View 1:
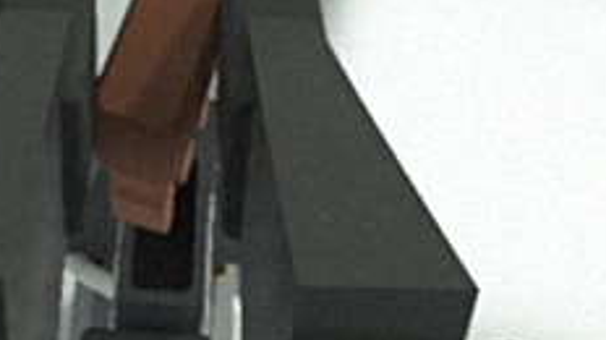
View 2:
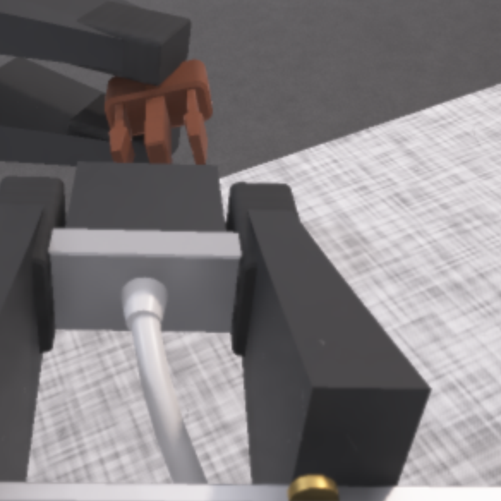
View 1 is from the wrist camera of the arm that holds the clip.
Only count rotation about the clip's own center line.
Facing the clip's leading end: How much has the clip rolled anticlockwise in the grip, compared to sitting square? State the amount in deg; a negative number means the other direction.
17
